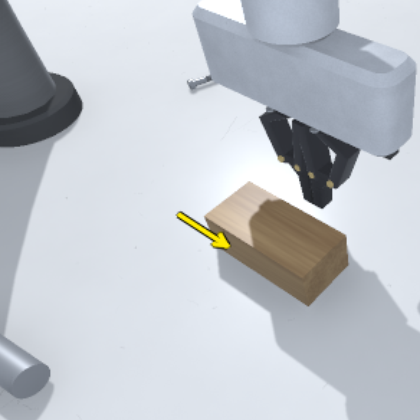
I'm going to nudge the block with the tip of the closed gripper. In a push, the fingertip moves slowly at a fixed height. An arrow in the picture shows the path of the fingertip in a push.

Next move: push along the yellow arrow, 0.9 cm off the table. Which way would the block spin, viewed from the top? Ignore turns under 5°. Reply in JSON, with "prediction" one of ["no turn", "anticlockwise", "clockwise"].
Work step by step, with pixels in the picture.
The push goes from [179, 214] to [226, 245].
In the picture, it goes mostly right.
The center of mass is at [277, 240]. Projected to the push's height, it's at [278, 246].
The push's line passes below the center of mass.
Pushing right, below the center of mass, turns it counterclockwise.
Answer: {"prediction": "anticlockwise"}
